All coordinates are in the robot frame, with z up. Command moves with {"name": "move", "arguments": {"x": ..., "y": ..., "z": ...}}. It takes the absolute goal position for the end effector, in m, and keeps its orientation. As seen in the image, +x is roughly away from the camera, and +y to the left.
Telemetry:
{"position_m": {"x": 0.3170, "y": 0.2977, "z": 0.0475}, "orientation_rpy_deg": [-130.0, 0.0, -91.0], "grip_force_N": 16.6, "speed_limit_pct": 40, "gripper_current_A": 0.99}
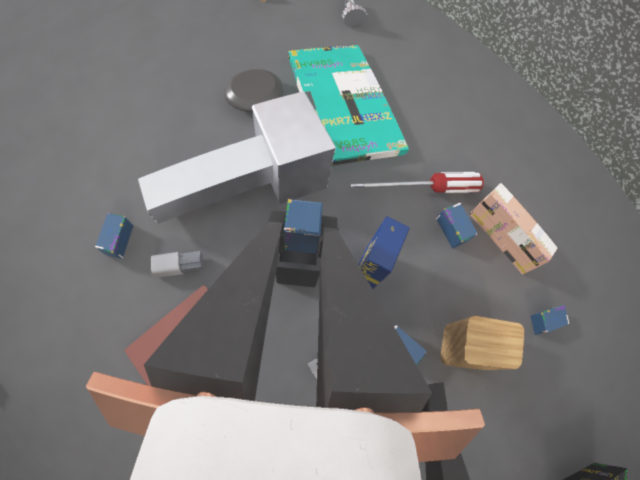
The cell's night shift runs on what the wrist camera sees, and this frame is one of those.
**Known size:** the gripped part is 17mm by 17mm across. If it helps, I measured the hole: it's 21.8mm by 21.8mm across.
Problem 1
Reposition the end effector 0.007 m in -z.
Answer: {"name": "move", "arguments": {"x": 0.3170, "y": 0.2977, "z": 0.0405}}
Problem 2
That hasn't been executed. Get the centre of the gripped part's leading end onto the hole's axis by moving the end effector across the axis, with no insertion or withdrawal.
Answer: {"name": "move", "arguments": {"x": 0.3168, "y": 0.2983, "z": 0.0475}}
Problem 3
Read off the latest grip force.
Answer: 16.6 N
